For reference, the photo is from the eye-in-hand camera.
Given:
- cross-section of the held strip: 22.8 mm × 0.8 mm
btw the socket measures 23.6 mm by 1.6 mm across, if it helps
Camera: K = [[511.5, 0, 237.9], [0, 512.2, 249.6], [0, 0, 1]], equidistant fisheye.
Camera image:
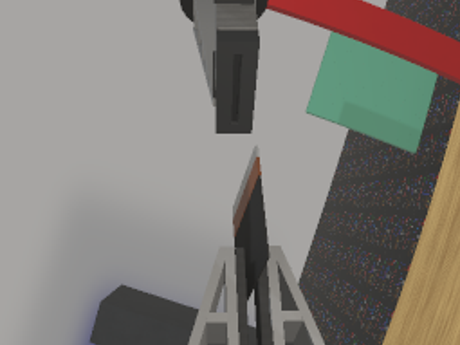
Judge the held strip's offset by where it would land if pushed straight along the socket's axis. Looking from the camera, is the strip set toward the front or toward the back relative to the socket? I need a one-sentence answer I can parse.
It is set toward the back.
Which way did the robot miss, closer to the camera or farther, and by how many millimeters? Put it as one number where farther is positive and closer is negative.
+11 mm
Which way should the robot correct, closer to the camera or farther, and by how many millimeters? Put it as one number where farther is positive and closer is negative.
-11 mm
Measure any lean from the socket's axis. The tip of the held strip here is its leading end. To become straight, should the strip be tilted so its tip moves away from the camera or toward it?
It should be tilted so its tip moves toward the camera.
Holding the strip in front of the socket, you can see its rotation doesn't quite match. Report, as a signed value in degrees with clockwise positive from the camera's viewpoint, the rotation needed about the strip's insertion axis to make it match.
-12 degrees
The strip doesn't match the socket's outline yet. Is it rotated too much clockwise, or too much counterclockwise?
It's rotated too much clockwise.
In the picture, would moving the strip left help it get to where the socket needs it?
Yes
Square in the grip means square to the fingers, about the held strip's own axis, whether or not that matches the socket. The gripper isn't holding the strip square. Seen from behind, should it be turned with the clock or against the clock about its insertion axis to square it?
It should be turned against the clock.
